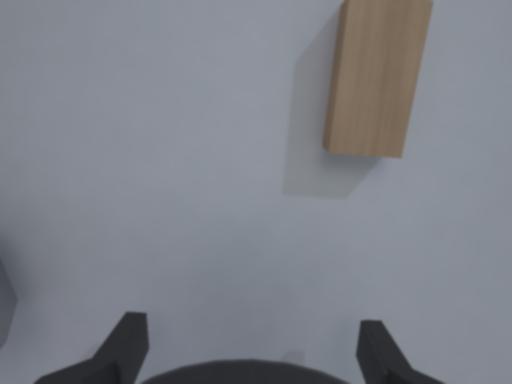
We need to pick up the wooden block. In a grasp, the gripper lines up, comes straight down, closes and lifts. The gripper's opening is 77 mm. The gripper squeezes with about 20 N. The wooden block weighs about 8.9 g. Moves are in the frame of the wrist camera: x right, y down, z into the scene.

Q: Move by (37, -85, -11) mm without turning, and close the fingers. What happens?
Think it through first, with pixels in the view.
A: Open fingertips: (248, 90) and (478, 97)
Their height above the table: 6 mm
Way in: clear.
The fingers overlap it by 7 mm from their tips.
Width at the pads: 24 mm
Once gripped, the pads press on it head-on.
Weight: about 8.9 g
Center of mass: (371, 82), 4 mm horizontally from the middle of where it's gripped
The pads can hold that.
Answer: It's held firmly, and lifts cleanly.
